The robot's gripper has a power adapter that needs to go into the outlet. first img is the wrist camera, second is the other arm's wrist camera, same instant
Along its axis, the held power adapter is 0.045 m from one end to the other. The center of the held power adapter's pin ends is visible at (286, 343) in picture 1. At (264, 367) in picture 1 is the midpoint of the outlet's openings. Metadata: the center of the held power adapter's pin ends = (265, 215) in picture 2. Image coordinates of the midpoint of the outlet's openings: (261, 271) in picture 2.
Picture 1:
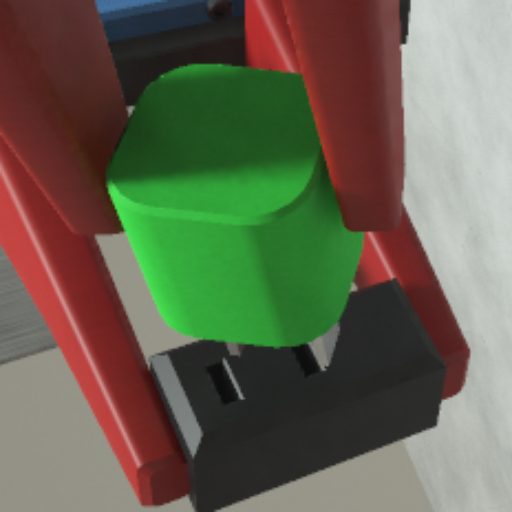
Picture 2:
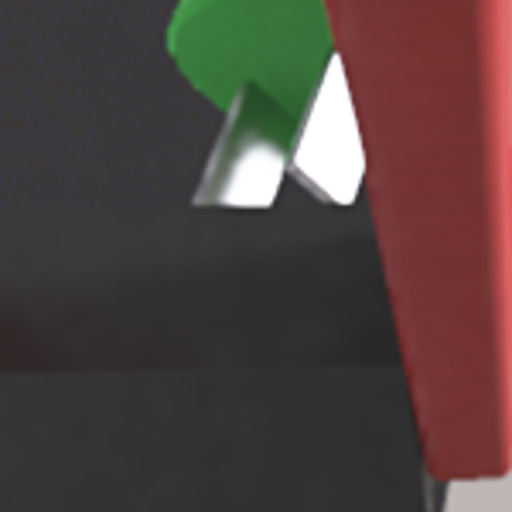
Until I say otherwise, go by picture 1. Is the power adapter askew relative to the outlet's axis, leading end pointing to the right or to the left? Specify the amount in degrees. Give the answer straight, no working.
right, 10°

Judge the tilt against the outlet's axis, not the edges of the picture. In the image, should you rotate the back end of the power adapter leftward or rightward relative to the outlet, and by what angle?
Rightward, 10°
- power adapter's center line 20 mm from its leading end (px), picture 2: (322, 61)

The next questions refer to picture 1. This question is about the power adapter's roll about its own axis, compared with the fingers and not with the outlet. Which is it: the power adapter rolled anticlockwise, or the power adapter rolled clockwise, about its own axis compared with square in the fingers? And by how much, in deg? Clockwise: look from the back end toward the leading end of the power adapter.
clockwise, 9°
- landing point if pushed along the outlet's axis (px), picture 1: (285, 385)
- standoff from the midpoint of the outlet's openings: 11.0 mm
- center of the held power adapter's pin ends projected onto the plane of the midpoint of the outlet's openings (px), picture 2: (251, 305)
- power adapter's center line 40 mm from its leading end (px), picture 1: (232, 162)
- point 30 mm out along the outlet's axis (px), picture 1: (265, 242)

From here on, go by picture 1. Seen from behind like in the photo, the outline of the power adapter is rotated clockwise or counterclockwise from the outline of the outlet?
clockwise

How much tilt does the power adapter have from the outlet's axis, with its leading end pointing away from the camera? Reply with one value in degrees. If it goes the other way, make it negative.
1
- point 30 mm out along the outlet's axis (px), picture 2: (297, 38)

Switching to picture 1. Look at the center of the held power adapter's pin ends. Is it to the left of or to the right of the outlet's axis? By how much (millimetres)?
right, 3.0 mm

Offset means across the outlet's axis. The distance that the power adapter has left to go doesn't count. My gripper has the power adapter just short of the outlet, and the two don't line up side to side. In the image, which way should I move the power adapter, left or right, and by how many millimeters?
Left, 3.0 mm

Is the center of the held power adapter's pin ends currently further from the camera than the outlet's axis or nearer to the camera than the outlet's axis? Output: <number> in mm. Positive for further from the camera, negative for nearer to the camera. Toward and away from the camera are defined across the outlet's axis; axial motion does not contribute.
-3.3

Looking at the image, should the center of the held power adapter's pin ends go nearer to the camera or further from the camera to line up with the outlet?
further

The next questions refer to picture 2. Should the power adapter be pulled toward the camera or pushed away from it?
pulled

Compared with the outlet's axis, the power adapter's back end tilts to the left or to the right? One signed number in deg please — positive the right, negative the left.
9

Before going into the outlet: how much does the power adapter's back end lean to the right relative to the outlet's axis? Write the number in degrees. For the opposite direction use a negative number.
9
